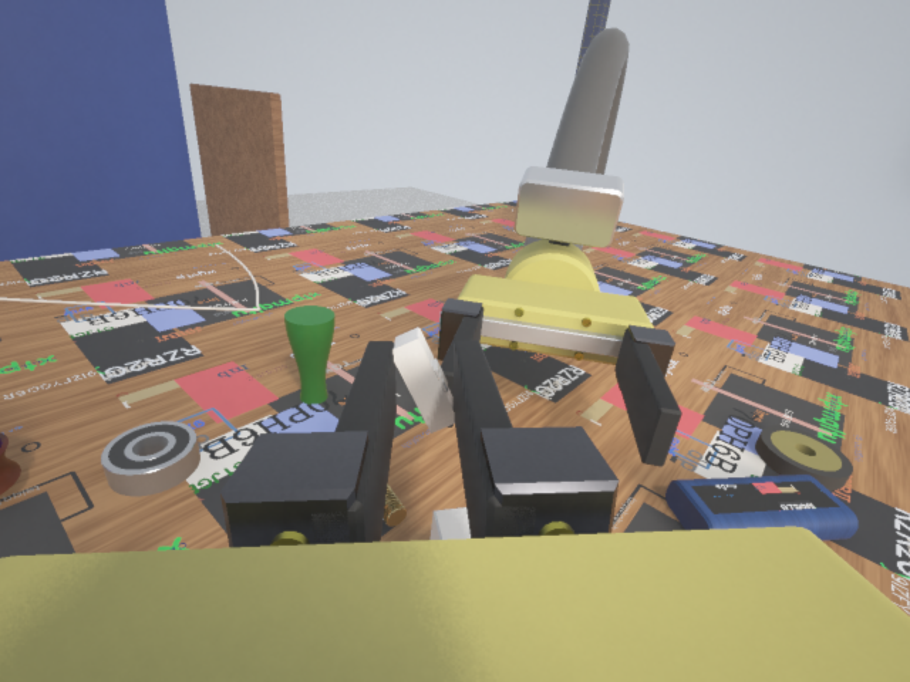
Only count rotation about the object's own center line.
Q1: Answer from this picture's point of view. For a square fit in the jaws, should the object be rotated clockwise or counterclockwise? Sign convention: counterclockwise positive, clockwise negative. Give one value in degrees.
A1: -24
